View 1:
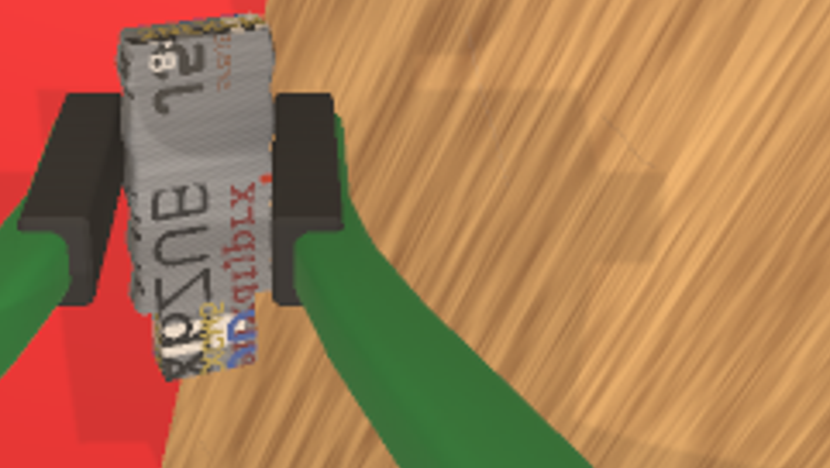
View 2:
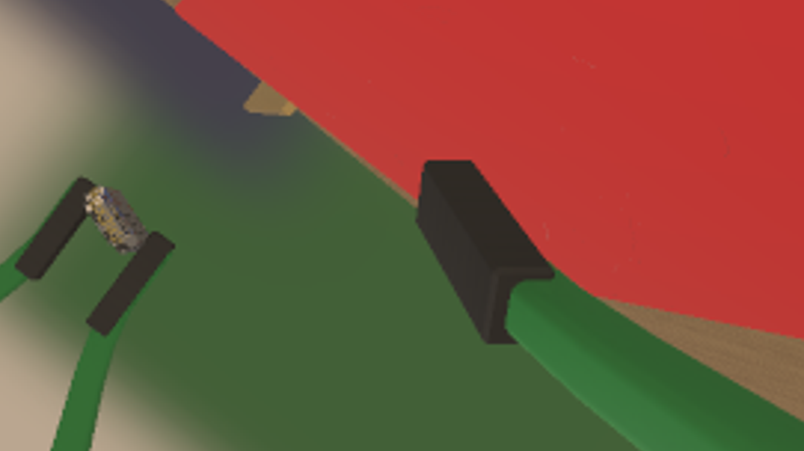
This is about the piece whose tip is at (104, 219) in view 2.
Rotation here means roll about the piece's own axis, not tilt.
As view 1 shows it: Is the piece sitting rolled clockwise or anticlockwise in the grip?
Anticlockwise
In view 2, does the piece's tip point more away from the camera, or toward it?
Toward
